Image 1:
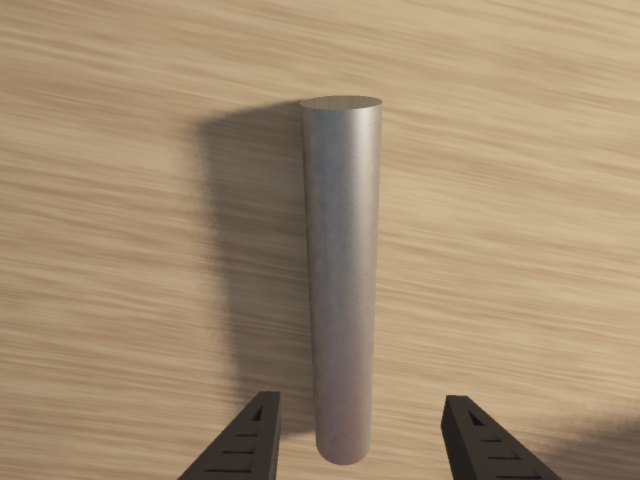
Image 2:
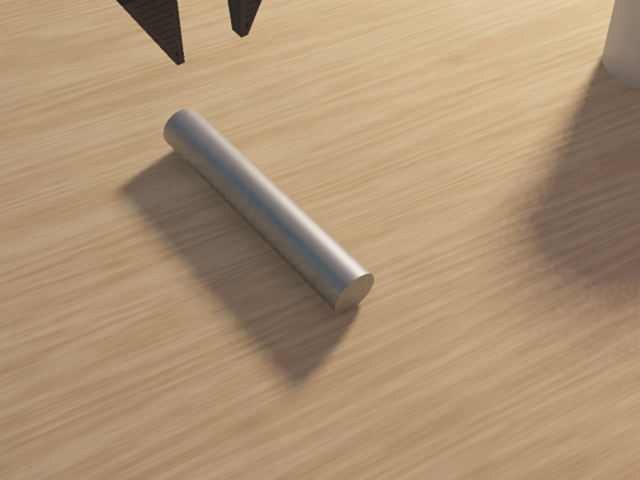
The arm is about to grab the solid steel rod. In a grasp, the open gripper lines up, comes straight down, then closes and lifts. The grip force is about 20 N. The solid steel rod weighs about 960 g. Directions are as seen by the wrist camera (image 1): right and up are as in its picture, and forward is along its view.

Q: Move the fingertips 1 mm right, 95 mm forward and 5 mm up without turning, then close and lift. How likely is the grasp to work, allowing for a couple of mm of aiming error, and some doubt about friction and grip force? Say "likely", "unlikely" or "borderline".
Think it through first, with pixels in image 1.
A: Open fingertips: (302, 313) and (385, 315)
Their height above the table: 22 mm
Way in: clear.
The fingers overlap it by 7 mm from their tips.
They meet a corner or a slope.
That's too steep for friction to hold.
Answer: unlikely

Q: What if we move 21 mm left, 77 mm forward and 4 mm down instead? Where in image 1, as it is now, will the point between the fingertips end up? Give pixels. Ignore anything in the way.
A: (291, 345)

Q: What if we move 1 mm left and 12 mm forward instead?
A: (354, 391)
